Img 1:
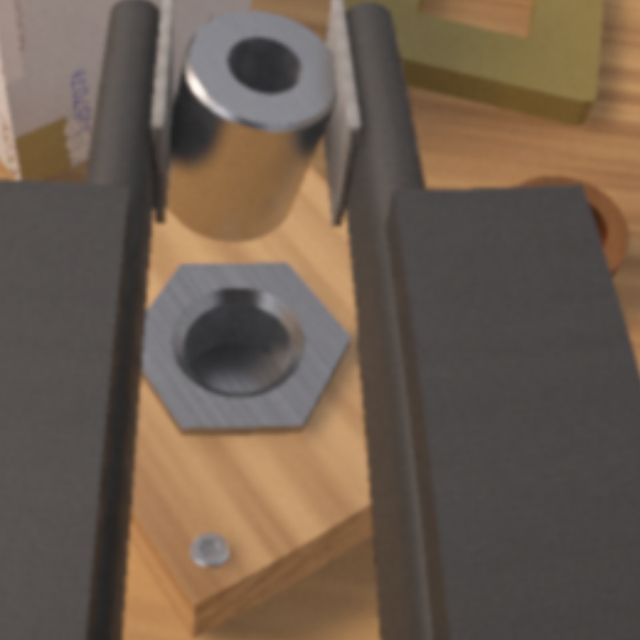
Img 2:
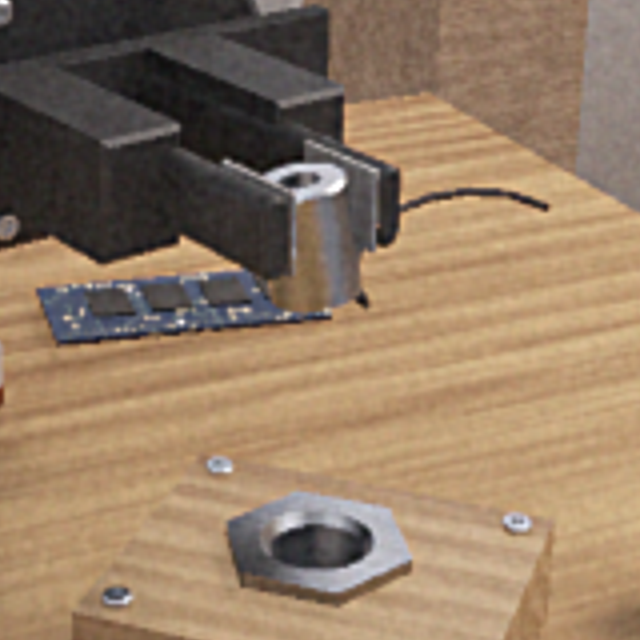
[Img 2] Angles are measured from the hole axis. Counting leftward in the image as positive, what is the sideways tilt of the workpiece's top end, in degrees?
10°
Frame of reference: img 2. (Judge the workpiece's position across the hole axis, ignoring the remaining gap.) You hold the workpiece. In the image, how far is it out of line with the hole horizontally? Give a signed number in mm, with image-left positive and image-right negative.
+1.2 mm
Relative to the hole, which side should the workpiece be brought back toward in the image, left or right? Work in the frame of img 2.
Right
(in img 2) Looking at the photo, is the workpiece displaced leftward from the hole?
Yes
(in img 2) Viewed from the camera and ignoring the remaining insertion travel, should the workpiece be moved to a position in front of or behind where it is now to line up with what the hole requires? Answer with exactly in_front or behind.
in_front
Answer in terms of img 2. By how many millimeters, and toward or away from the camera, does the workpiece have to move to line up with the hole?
6.2 mm toward the camera.
